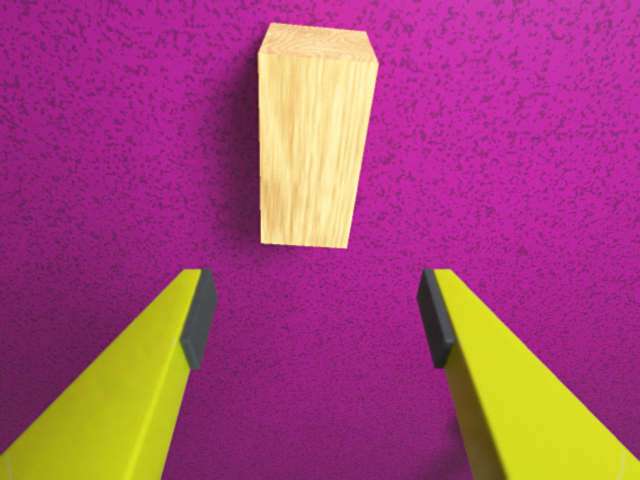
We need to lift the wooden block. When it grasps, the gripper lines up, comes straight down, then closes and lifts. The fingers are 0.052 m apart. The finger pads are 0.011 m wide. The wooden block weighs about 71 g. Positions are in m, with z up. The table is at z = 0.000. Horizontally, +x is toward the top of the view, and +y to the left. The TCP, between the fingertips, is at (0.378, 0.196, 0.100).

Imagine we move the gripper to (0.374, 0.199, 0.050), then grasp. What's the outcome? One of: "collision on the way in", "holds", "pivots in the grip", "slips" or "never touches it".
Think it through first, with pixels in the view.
Open fingertips: (234, 190) and (378, 190)
Their height above the table: 0.050 m
Way in: clear.
Between the pads: nothing. They close 0.008 m short of it.
Answer: never touches it
